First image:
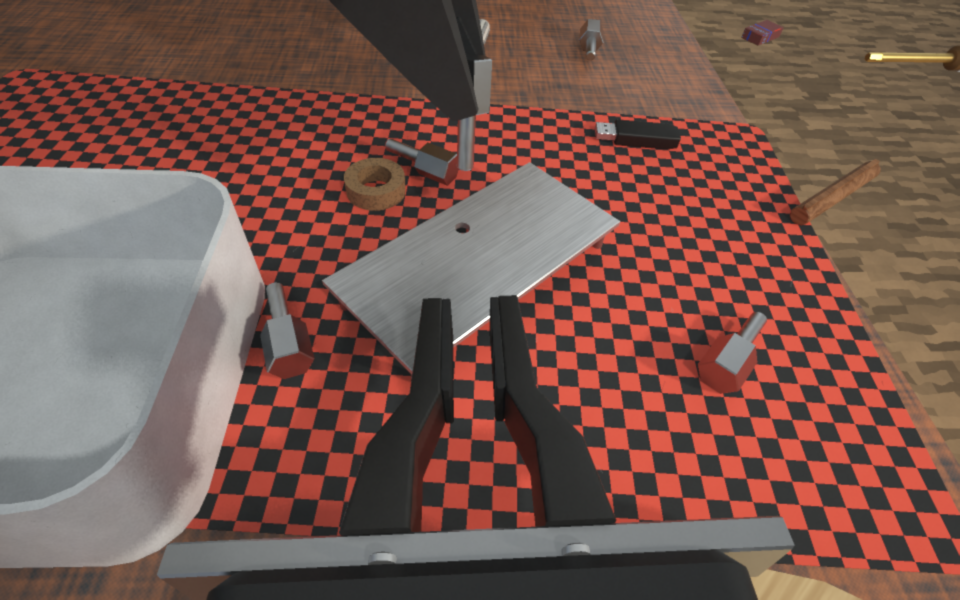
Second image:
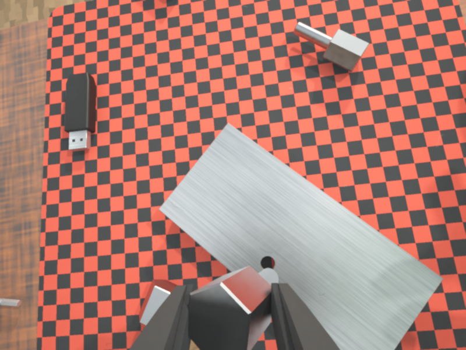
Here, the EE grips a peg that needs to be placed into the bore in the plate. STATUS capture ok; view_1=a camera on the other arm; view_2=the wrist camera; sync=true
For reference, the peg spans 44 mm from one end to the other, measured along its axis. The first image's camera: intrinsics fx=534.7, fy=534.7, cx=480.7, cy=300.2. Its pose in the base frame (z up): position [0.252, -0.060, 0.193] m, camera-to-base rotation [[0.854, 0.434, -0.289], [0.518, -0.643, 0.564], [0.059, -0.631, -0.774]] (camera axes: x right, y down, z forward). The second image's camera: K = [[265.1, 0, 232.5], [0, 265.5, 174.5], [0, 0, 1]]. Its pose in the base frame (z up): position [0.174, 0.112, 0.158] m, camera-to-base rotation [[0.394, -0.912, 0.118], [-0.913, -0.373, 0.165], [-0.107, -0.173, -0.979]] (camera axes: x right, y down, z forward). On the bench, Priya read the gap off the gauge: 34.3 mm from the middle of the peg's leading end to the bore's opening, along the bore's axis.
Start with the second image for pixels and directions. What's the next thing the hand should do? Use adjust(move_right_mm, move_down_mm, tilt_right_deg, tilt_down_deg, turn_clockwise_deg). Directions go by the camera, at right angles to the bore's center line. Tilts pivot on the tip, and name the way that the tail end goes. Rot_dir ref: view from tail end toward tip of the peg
adjust(0.0, 0.1, 18, -3, 0)
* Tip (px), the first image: [465, 168]
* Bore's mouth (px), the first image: [462, 228]
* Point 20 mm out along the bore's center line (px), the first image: [463, 195]
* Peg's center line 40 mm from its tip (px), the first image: [468, 67]
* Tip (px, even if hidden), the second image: [269, 277]
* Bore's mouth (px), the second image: [267, 263]
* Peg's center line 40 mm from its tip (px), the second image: [222, 317]
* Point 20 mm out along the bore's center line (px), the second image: [268, 270]
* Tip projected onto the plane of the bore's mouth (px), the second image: [267, 263]
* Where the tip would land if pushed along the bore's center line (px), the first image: [462, 228]
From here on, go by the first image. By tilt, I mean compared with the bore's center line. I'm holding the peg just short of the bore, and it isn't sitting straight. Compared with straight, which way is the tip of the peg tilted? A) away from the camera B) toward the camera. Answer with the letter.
B
